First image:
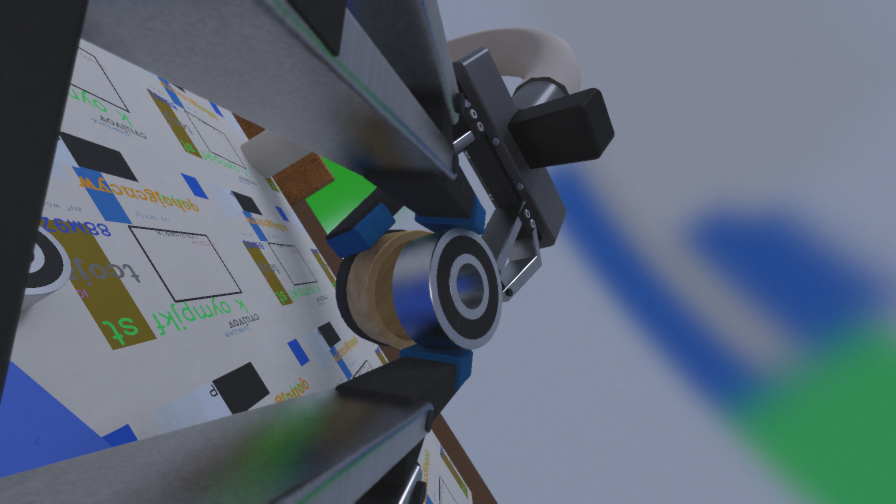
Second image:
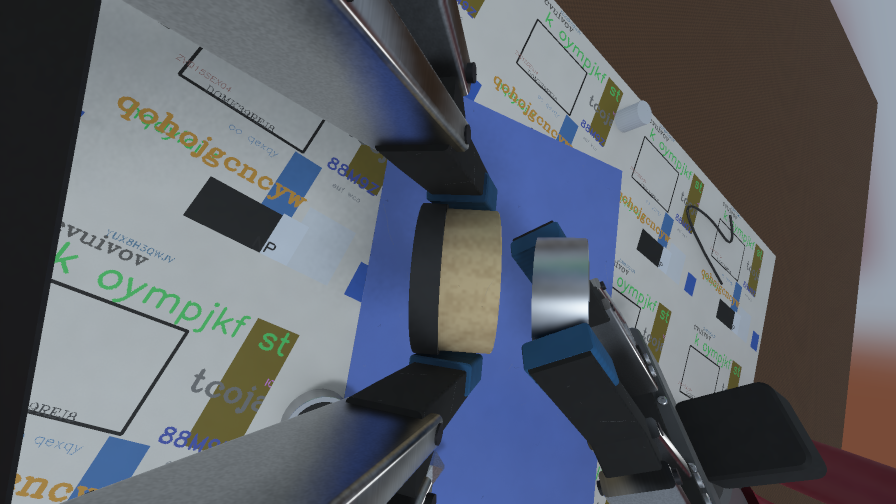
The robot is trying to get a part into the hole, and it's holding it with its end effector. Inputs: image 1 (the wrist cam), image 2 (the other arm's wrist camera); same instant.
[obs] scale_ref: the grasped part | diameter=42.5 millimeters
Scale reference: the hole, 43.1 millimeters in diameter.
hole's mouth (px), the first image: [421, 290]
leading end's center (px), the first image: [434, 291]
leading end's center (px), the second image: [536, 295]
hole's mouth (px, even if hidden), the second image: [493, 281]
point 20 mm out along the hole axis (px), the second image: [549, 285]
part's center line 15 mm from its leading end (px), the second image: [580, 297]
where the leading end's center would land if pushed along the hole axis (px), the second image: [491, 292]
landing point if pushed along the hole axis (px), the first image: [410, 288]
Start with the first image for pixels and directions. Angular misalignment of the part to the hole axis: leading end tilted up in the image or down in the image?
down
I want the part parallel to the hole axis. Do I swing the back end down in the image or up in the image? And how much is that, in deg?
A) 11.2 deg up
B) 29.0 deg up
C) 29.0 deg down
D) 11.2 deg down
D
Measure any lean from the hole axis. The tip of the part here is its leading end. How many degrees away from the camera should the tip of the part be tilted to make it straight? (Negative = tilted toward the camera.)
11.3°
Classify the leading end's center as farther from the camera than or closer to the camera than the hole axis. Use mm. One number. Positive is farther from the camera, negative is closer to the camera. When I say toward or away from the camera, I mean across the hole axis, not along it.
-5
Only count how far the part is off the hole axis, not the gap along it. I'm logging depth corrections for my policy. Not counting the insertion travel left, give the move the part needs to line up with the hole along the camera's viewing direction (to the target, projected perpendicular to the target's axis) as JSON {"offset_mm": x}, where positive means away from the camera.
{"offset_mm": 5}
